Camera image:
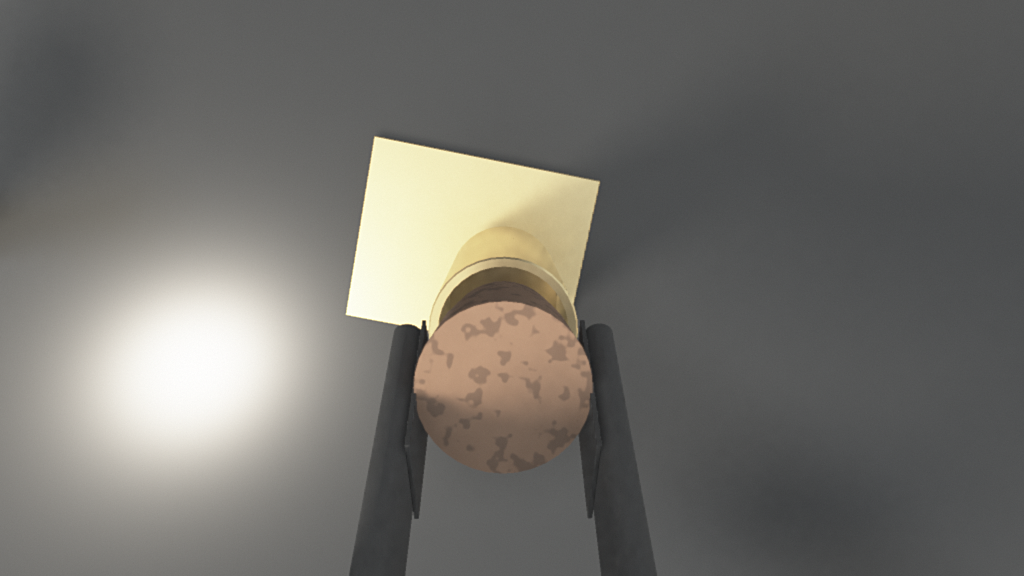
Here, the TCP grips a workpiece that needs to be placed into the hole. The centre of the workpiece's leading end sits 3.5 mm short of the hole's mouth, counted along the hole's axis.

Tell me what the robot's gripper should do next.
It's lined up and straight, so push it straight in.
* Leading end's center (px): (503, 336)
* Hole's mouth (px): (503, 331)
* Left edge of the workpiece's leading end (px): (446, 336)
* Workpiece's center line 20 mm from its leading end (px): (503, 361)
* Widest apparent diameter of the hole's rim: 130 px
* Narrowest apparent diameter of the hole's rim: 126 px
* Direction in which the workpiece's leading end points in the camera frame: [-0.01, -0.17, 0.99]
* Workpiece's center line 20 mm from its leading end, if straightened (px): (503, 362)
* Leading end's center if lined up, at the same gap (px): (503, 334)
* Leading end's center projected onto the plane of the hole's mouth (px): (503, 332)
